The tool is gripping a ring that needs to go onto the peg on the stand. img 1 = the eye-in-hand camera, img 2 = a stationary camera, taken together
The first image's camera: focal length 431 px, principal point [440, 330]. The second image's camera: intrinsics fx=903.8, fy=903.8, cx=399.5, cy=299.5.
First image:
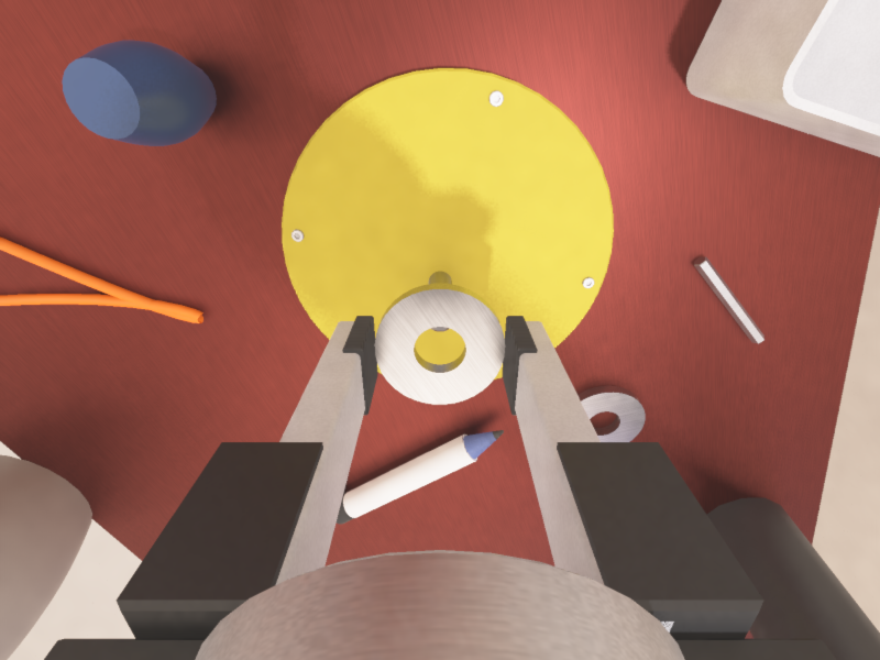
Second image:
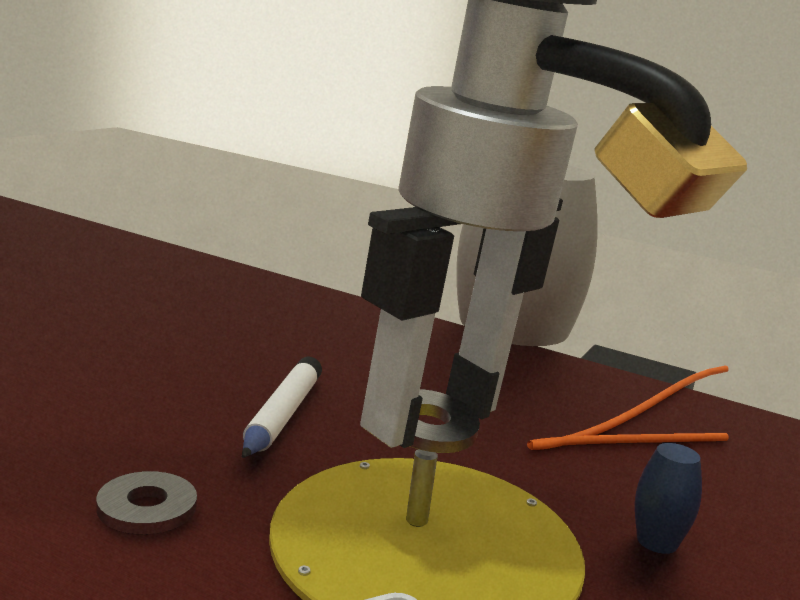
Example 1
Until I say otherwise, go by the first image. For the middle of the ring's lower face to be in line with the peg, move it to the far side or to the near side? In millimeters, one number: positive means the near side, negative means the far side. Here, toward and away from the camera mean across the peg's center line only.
+1.0

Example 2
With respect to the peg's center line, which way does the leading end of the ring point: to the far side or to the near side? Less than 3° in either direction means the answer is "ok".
far side

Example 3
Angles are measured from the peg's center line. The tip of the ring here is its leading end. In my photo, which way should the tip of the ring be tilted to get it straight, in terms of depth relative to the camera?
Toward the camera
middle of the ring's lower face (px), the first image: [439, 342]
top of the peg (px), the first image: [440, 322]
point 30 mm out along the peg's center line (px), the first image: [439, 365]
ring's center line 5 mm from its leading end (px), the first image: [440, 348]
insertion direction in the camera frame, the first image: [0.00, -0.52, 0.86]
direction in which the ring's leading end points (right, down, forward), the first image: [0.00, -0.43, 0.90]
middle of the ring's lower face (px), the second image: [428, 425]
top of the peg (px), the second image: [426, 451]
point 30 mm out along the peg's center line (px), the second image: [434, 395]
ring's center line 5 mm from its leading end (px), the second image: [430, 416]
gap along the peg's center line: 13.7 mm
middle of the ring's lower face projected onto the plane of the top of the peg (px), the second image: [425, 450]
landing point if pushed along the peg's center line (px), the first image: [440, 324]
